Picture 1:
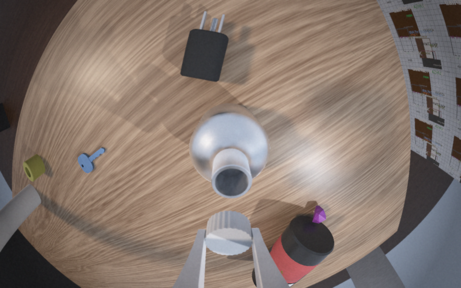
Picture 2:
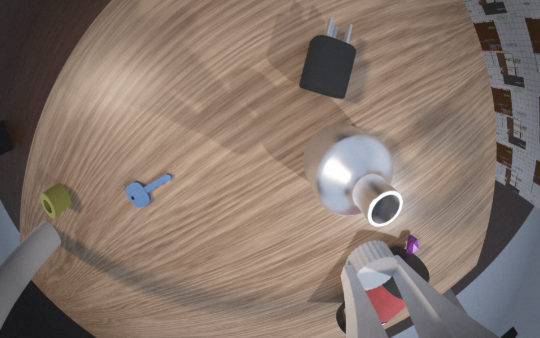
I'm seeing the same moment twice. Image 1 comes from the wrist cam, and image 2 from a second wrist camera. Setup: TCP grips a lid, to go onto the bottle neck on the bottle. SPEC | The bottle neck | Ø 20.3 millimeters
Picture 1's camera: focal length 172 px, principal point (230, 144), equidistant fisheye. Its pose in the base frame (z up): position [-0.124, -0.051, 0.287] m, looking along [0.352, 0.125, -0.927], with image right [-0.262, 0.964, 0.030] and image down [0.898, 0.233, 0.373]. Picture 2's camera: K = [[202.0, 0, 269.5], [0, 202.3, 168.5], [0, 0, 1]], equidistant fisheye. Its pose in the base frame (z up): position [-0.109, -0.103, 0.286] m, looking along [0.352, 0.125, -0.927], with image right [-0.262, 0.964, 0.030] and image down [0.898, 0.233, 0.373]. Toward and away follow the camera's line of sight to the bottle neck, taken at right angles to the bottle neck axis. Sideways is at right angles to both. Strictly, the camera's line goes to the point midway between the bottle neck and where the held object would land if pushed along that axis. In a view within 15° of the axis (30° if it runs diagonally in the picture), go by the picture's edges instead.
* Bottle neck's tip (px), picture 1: (231, 183)
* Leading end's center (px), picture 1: (228, 226)
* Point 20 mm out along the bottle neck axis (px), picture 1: (233, 211)
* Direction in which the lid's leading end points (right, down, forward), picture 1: [0.00, -0.34, 0.94]
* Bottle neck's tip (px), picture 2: (386, 209)
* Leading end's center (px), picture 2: (367, 258)
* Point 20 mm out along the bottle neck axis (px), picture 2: (408, 235)
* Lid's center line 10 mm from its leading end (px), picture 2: (373, 270)
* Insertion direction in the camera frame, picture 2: [-0.03, -0.37, 0.93]
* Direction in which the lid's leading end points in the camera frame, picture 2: [0.00, -0.34, 0.94]
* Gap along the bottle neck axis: 0.7 mm
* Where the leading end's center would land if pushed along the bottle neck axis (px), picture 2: (366, 257)
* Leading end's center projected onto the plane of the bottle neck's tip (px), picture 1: (228, 225)
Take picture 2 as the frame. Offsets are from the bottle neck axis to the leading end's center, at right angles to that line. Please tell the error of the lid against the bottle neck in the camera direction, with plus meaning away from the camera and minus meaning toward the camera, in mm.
+22.4 mm
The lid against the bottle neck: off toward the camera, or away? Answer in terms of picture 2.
away
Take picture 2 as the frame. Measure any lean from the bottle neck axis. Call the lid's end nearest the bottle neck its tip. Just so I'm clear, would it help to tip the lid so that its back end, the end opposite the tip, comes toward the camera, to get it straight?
No
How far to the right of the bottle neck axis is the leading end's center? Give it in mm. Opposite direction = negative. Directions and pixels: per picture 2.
-21.7
